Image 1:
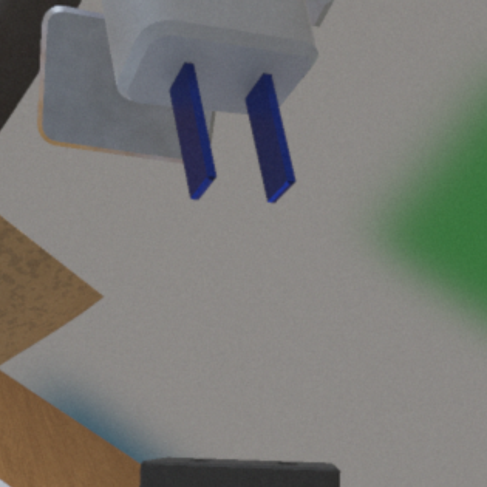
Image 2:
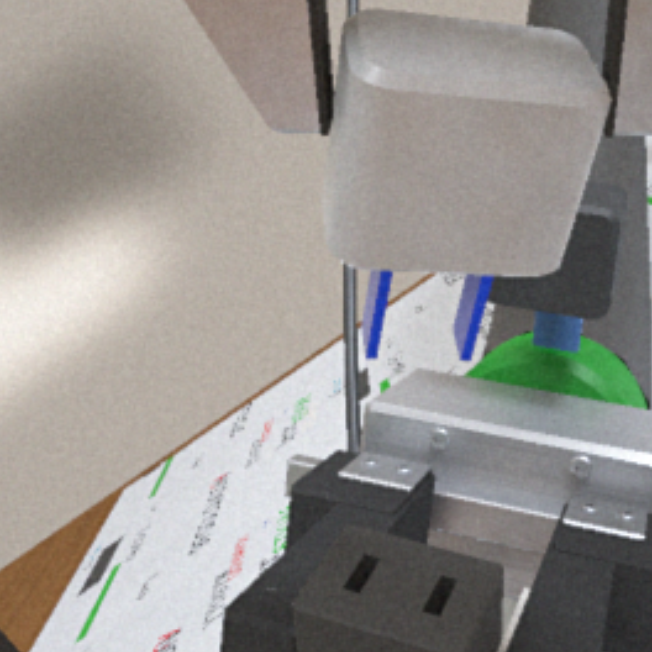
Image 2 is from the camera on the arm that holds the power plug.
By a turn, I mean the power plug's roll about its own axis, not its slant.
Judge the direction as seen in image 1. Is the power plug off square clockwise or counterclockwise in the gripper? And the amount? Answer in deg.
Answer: clockwise, 10°
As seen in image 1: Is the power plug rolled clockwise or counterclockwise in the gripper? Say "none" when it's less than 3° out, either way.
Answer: clockwise
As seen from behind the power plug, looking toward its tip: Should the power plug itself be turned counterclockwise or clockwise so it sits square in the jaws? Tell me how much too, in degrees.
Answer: clockwise, 10°
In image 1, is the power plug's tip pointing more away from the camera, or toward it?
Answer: toward
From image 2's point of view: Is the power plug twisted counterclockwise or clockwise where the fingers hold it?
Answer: counterclockwise
